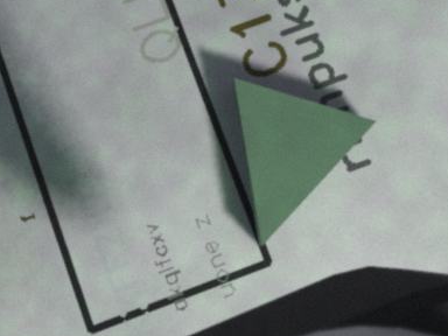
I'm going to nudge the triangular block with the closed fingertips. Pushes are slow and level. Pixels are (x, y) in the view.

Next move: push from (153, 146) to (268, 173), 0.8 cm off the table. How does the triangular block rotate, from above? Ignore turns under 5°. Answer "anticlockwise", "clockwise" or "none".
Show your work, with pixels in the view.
In the view, it goes mostly right.
The center of mass is at (288, 149).
The push's line passes below the center of mass.
Pushing right, below the center of mass, turns it counterclockwise.
Answer: anticlockwise
